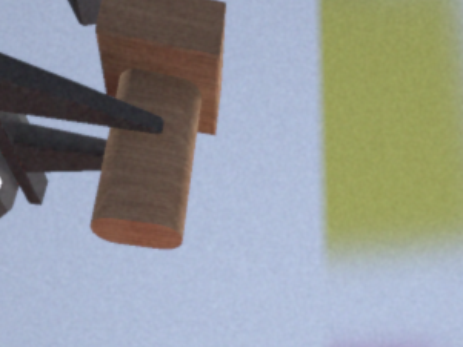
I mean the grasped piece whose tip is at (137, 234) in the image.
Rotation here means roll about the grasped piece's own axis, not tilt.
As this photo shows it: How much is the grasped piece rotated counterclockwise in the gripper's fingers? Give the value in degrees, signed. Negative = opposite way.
-3
